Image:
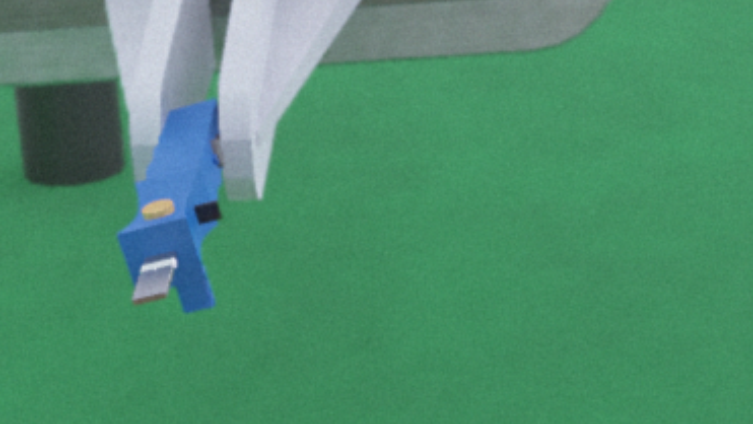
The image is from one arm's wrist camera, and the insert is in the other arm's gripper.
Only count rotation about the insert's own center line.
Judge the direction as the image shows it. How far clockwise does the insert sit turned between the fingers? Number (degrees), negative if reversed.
-11.8

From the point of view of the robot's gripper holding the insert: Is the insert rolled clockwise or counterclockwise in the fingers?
clockwise

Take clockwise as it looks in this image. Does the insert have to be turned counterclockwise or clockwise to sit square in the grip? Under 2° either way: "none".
clockwise
